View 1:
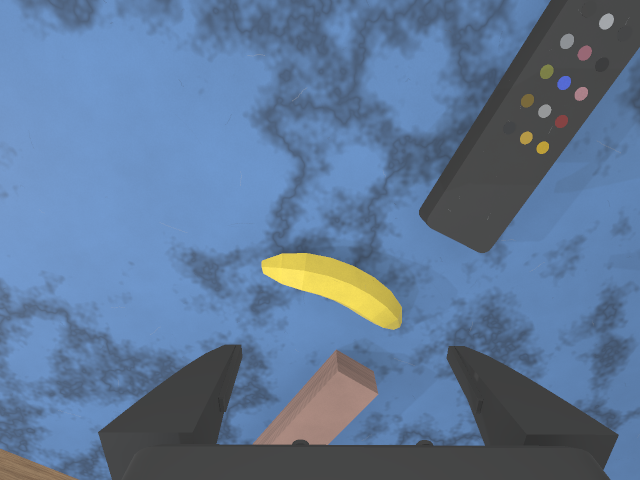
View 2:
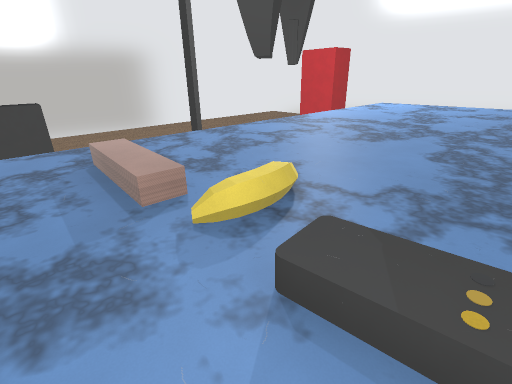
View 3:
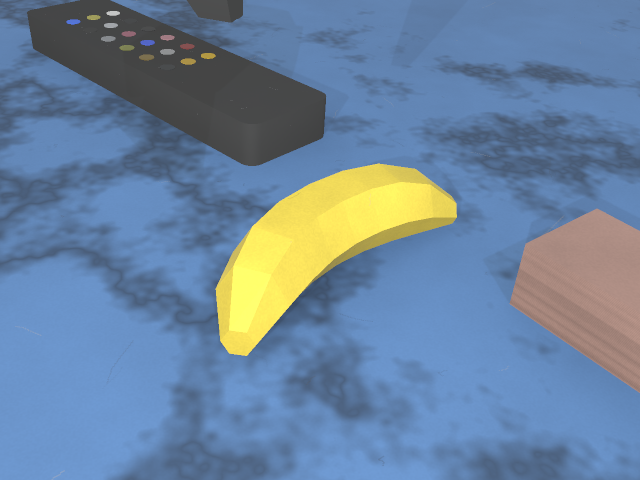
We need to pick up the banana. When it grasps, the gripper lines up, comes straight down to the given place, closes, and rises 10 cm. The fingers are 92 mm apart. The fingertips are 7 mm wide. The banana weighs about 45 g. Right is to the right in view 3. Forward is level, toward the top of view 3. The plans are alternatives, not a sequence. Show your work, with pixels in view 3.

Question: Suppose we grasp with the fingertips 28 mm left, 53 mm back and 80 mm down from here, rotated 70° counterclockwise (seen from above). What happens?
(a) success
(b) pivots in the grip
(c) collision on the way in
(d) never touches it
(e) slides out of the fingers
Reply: Open fingertips: [66, 250] and [308, 398]
Their height above the table: 17 mm
Way in: clear.
Between the pads: nothing. They close 18 mm to the side of it.
Answer: d

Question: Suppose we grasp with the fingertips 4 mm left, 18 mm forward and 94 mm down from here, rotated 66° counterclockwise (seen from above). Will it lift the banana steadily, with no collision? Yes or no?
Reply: Open fingertips: [192, 176] and [376, 277]
Their height above the table: 3 mm
Way in: clear.
The fingers overlap it by 23 mm from their tips.
Width at the pads: 29 mm
Once gripped, the pads press on it head-on.
Weight: about 45 g
Center of mass: [331, 232], 4 mm horizontally from the middle of where it's gripped
The pads can hold that.
Answer: Yes
